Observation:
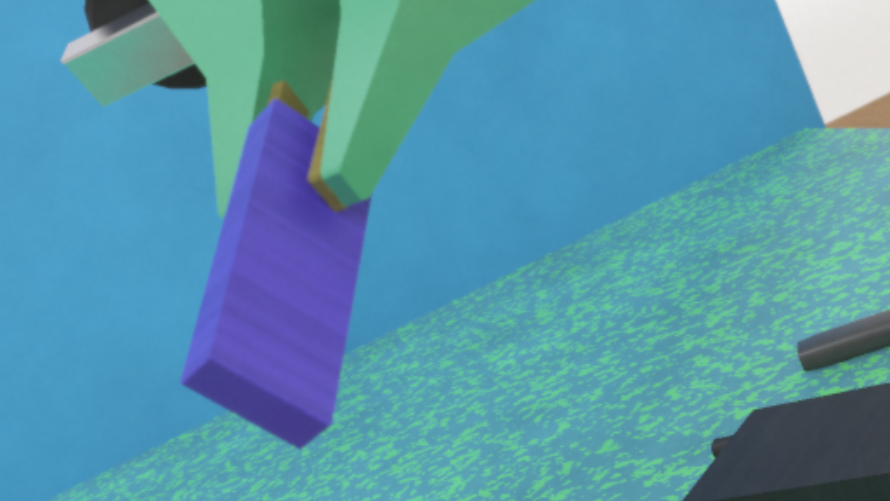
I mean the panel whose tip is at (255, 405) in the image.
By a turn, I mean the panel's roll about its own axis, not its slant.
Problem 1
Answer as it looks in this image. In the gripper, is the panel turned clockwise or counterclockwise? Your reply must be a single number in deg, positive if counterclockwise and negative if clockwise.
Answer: 20.5

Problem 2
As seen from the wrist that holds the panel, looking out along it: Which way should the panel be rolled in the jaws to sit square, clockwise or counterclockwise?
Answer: Counterclockwise

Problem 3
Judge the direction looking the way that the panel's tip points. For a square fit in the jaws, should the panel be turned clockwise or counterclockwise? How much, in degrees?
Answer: 20.5 degrees counterclockwise
